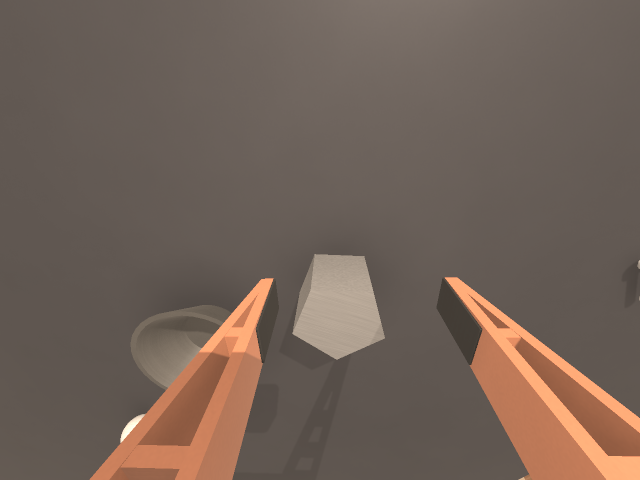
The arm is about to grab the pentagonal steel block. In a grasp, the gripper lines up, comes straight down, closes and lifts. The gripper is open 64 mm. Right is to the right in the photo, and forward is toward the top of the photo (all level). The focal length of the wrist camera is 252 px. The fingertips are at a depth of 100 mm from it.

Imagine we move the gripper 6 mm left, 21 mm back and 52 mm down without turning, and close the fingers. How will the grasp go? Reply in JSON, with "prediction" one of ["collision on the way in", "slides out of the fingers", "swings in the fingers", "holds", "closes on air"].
{"prediction": "holds"}

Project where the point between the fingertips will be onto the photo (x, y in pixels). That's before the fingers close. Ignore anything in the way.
(337, 268)

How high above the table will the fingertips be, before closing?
13 mm

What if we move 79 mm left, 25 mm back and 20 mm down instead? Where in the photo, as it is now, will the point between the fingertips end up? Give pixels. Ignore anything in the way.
(198, 305)

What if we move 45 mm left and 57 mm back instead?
(258, 384)
